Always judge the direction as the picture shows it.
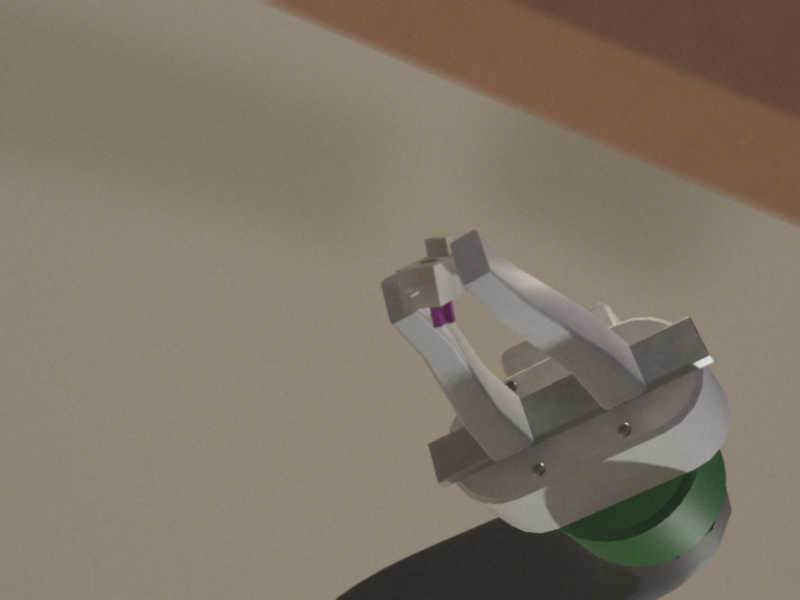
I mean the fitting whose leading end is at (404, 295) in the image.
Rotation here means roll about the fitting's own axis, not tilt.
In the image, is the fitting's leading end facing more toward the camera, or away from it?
toward
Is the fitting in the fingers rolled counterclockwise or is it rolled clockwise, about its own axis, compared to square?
clockwise
